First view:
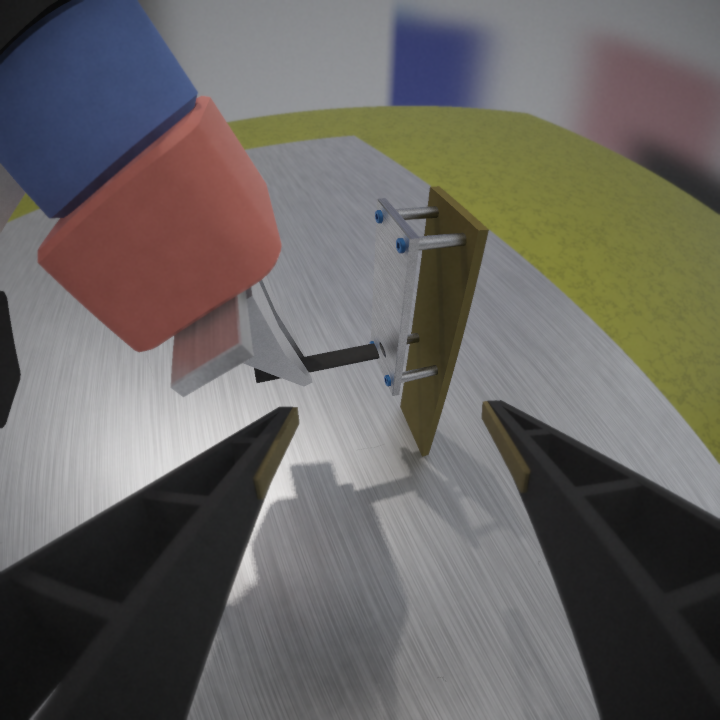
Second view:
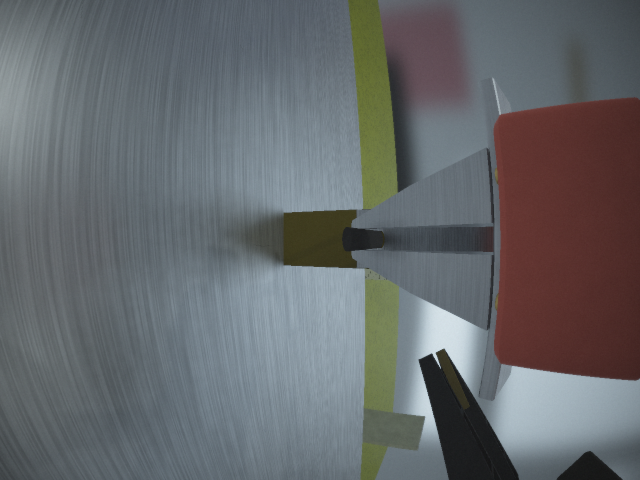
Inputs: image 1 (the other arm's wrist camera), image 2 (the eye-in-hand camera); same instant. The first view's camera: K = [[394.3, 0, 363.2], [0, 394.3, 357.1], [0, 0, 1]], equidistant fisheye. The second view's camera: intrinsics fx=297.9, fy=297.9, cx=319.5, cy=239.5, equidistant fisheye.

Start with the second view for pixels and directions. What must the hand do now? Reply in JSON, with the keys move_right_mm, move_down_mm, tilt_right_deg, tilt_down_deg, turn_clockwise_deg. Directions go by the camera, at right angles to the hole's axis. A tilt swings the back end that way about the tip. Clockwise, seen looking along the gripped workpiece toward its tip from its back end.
{"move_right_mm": 0.0, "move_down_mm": 0.0, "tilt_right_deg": 0, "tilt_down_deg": 0, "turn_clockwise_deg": 0}
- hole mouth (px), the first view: (382, 349)
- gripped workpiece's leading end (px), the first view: (376, 350)
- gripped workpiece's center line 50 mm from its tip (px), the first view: (269, 372)
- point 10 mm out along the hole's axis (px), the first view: (362, 353)
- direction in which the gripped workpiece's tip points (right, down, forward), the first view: [0.96, -0.19, 0.21]
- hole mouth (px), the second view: (380, 239)
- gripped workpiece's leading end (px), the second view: (379, 239)
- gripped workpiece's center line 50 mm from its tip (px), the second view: (352, 239)
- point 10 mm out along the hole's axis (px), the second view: (376, 239)
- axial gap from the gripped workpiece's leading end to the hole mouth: 3.1 mm
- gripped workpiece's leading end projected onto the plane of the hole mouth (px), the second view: (380, 239)
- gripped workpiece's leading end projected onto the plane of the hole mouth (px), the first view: (382, 349)

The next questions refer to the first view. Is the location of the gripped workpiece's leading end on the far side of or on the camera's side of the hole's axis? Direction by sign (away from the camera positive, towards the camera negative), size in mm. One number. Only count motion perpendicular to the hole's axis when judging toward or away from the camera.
0.0
